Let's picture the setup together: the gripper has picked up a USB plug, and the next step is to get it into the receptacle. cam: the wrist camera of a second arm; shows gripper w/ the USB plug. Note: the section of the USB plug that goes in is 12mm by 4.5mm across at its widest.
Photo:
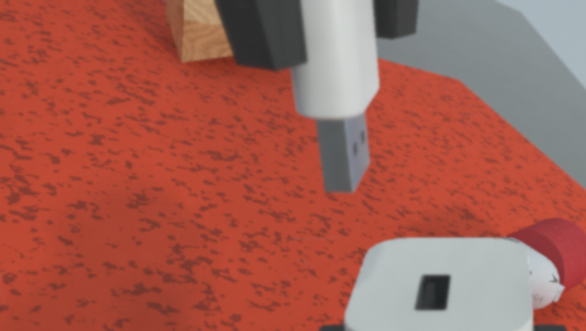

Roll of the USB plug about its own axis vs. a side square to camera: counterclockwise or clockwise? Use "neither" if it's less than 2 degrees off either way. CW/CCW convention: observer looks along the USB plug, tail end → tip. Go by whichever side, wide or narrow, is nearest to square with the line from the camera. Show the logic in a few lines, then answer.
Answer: Across its tip, its midline runs from [333, 177] to [362, 178]
Square to the camera, that would run from [333, 179] to [362, 176]
So it's rolled about 15° clockwise
Answer: clockwise

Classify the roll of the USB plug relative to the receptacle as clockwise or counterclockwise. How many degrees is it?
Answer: clockwise, 3 degrees

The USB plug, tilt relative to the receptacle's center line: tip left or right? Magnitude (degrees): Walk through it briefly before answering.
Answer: Tip at [348, 177]
20 mm back along its center line: [333, 45]
If it were straight, that would be at [334, 43]
The difference has a component of 1.0 px left
At about 7.2 px/mm, that's 1.0 / 7.2 = 0.1 mm
Its tail end leans asin(0.1 / 20) = 0° that way
Answer: 0 degrees

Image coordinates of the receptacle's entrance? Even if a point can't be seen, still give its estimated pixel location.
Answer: [433, 291]

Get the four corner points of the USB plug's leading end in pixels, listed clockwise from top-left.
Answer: [342, 163], [370, 163], [354, 194], [323, 193]

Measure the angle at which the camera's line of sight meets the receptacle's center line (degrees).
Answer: 62 degrees

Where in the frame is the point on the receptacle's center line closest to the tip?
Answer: [427, 177]

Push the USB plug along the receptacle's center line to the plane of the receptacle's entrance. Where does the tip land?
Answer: [359, 292]
